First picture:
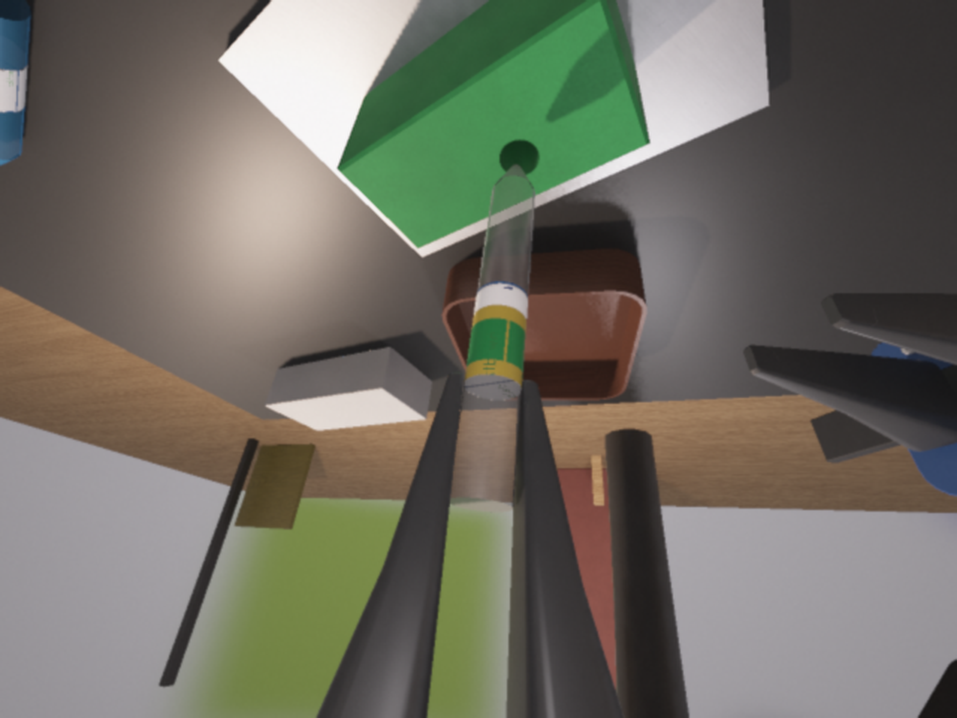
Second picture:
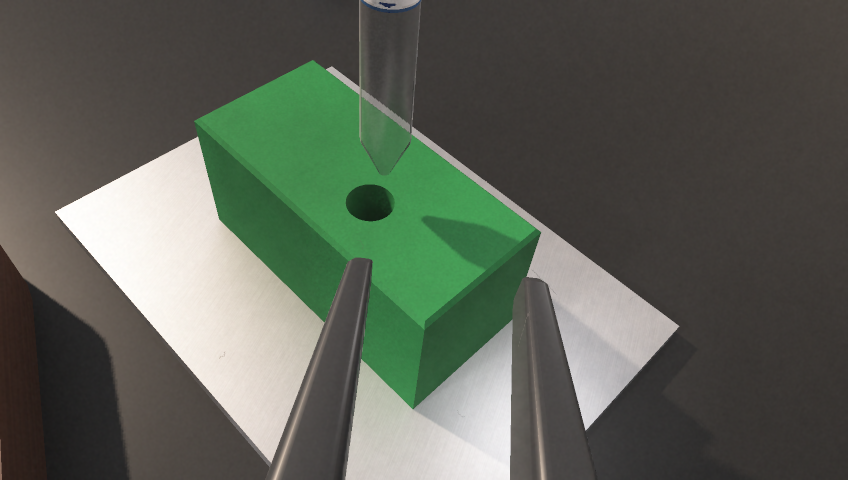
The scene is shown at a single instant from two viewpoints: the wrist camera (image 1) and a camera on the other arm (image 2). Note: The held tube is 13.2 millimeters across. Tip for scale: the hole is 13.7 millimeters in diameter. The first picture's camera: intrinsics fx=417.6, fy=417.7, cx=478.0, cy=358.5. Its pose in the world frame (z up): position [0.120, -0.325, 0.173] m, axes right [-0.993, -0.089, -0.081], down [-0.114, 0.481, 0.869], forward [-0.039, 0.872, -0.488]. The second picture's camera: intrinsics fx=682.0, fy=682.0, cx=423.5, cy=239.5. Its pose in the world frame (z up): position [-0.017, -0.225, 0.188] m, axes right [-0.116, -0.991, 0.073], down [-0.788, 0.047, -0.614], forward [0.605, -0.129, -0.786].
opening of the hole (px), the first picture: [519, 158]
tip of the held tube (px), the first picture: [516, 169]
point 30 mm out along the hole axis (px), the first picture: [516, 221]
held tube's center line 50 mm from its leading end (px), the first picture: [502, 293]
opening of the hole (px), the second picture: [370, 202]
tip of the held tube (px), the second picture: [384, 171]
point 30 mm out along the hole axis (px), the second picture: [371, 121]
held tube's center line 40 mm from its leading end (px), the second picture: [388, 43]
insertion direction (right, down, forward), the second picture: [-0.07, 0.61, 0.79]
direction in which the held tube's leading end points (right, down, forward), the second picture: [-0.07, 0.64, 0.77]
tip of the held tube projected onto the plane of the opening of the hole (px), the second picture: [383, 198]
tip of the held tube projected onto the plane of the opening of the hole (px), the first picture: [517, 147]

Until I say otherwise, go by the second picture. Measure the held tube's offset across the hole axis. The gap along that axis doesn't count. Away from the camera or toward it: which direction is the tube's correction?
Toward the camera.

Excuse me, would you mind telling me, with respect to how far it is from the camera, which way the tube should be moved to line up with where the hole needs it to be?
Nearer the camera

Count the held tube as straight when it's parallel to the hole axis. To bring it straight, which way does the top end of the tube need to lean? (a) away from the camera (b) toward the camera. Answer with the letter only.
b

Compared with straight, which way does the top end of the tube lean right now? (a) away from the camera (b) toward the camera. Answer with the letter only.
a

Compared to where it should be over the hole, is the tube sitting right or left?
right

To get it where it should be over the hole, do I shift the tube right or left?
left

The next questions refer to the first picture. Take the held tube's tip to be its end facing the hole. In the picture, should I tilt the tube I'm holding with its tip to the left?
Yes

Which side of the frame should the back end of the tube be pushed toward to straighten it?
Right

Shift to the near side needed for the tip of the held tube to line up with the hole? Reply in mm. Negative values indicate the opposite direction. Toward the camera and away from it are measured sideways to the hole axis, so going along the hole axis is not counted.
-4

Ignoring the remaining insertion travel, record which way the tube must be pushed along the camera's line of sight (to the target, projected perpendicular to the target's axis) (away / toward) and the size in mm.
Away, 4 mm
